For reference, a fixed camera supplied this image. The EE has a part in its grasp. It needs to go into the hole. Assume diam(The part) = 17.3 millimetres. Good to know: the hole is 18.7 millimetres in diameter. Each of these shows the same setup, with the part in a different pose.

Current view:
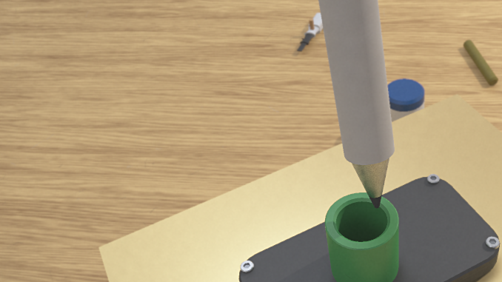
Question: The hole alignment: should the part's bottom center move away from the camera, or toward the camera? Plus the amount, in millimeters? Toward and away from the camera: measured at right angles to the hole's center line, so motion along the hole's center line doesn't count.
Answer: 3.4 mm toward
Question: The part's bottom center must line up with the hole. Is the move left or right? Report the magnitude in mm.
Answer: 5.8 mm left
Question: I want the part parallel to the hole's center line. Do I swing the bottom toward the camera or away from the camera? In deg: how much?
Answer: 15° away
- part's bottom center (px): [376, 206]
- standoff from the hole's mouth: 2.5 mm

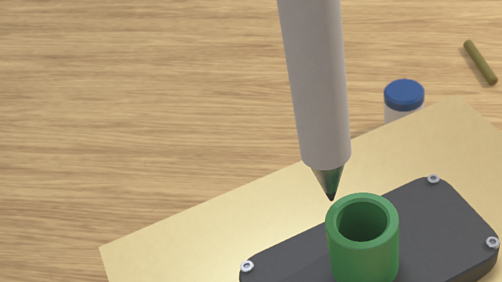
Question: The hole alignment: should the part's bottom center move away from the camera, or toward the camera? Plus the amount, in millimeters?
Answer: 8.2 mm toward
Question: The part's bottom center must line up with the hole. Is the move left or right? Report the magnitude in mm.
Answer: 10.1 mm right
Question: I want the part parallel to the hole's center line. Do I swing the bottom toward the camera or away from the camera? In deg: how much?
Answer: 3° away
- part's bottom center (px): [331, 199]
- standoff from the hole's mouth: 3.0 mm

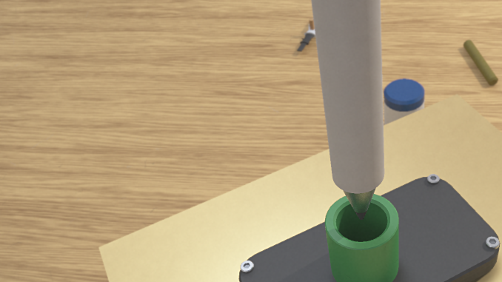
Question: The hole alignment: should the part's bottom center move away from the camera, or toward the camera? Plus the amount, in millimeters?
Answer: 0.0 mm
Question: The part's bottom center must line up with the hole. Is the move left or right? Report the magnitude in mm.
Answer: 0.0 mm
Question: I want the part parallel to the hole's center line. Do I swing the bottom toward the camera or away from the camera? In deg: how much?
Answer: 0°
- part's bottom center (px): [361, 217]
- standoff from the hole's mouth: 0.9 mm

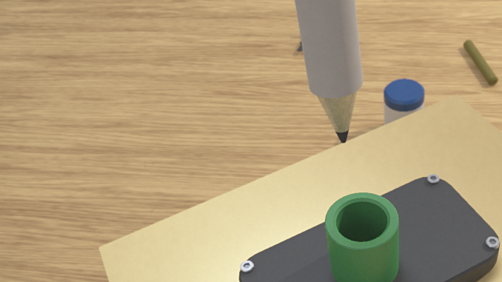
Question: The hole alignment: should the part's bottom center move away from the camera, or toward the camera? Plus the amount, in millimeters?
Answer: 13.2 mm toward
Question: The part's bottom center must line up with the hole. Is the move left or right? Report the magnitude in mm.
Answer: 4.0 mm right
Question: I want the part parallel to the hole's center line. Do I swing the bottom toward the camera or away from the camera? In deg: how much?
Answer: 7° away
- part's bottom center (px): [343, 141]
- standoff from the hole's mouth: 26.4 mm
